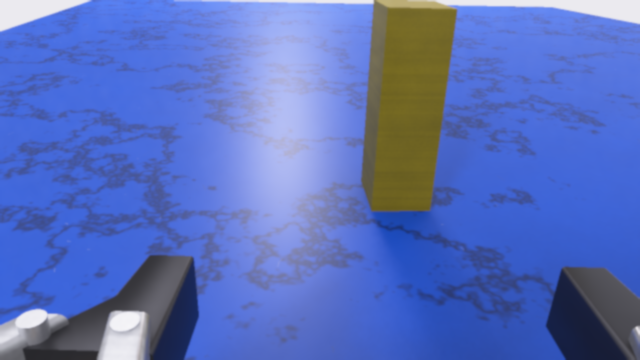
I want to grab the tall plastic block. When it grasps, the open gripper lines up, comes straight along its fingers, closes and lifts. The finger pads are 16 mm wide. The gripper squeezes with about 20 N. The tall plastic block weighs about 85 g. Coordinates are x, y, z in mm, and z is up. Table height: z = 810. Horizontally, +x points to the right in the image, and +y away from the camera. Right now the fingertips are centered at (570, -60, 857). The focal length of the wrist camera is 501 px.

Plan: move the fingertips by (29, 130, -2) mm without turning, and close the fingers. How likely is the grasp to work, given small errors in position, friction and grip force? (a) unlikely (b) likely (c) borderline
c

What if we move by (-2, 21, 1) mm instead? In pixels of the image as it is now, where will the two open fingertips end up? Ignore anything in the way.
(209, 234) and (512, 243)

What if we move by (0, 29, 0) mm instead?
(220, 221) and (507, 229)

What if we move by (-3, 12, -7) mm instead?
(198, 281) and (514, 290)

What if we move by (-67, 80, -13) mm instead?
(65, 180) and (273, 186)
